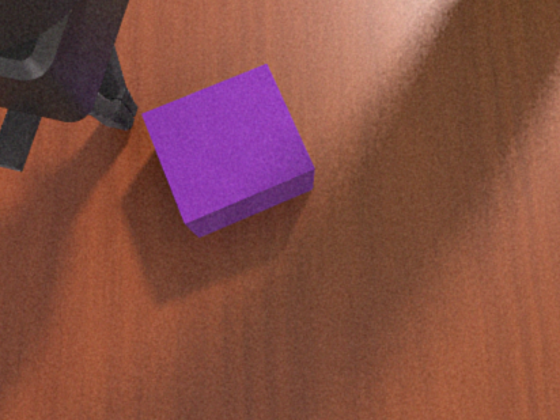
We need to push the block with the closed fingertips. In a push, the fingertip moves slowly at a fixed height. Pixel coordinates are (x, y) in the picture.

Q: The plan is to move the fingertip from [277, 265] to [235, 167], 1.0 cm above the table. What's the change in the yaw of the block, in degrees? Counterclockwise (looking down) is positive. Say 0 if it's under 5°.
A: 0
